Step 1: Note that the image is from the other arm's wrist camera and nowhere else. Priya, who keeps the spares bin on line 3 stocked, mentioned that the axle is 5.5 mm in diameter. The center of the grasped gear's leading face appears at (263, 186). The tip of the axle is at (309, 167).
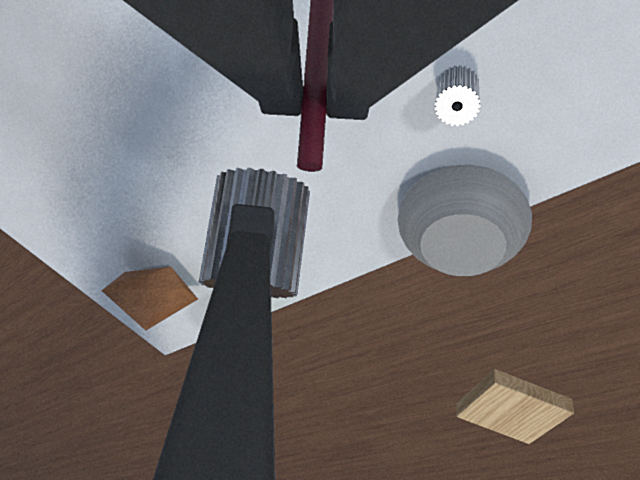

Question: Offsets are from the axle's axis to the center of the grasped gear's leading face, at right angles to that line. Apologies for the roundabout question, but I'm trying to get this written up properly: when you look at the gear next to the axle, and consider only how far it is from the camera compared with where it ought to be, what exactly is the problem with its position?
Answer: It's too far from the camera
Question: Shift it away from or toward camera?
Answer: Toward
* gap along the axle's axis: 3 mm
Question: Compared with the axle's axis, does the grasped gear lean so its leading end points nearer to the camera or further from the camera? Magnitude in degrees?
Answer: 1 degree further
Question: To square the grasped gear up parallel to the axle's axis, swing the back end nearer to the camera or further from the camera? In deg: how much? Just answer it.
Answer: 1 degree further
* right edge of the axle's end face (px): (322, 168)
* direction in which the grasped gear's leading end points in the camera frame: [0.11, -0.96, 0.26]
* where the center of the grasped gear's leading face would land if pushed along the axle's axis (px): (264, 171)
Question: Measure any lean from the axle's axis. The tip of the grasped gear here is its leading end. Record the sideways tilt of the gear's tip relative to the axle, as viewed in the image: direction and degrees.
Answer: Right, 3°
